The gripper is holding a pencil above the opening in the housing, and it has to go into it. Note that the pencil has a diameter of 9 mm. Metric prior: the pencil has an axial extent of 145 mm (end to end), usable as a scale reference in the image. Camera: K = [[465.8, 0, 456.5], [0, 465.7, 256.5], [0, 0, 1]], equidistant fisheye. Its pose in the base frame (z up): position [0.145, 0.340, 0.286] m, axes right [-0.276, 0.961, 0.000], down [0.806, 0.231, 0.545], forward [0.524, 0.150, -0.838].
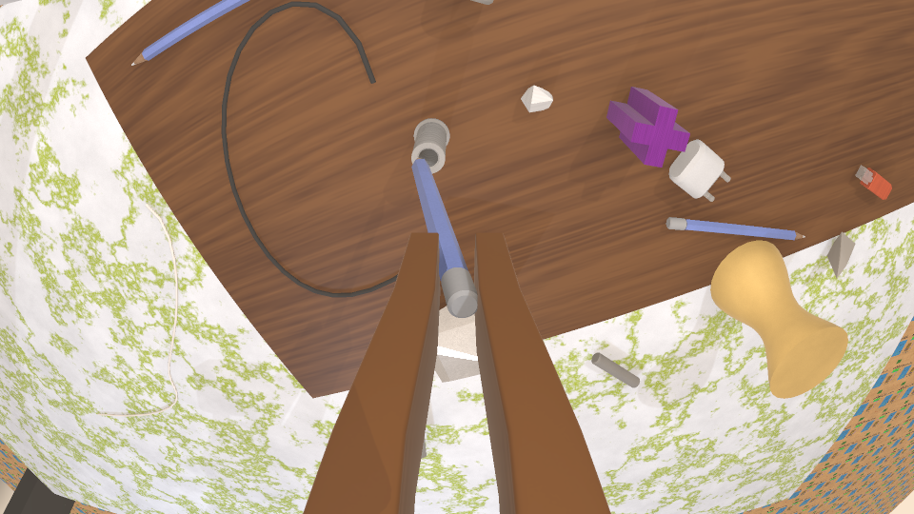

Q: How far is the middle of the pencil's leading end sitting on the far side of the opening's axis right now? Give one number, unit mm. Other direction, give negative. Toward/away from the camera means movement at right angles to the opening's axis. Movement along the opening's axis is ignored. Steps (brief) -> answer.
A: Leading end at (417, 158), opening at (428, 158)
Gap along the axis ≈ 5.2 mm
Pushed straight in, it lands at (418, 154)
Its miss has a component of 1.9 px towards the camera
Scale that way ≈ 1.67 px/mm
Offset = 1.9 / 1.67 = 1.1 mm
So: -1.1

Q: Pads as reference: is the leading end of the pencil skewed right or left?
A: Left

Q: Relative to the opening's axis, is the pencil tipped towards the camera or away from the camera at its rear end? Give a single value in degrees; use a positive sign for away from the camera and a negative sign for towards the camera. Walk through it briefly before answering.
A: Leading end at (417, 158)
50 mm back along its center line: (427, 188)
If it were straight, that would be at (409, 197)
The difference has a component of 11.8 px towards the camera
At about 2.01 px/mm, that's 11.8 / 2.01 = 5.9 mm
Its rear end leans asin(5.9 / 50) = 7° that way, so its leading end points away from the camera
So: -7

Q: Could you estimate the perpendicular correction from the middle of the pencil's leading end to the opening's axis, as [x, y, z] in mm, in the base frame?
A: [0.7, 5.8, 0.0]

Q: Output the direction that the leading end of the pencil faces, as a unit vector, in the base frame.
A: [0.13, -0.13, -0.98]

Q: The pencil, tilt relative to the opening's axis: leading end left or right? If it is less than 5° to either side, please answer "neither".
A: Left

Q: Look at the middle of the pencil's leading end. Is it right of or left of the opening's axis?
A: Left

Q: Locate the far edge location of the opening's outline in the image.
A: (426, 167)

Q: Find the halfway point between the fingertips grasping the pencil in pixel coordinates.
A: (456, 264)

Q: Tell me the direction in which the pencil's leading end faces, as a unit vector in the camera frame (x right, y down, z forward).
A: [-0.16, -0.46, 0.87]

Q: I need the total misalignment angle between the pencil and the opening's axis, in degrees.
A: 11°
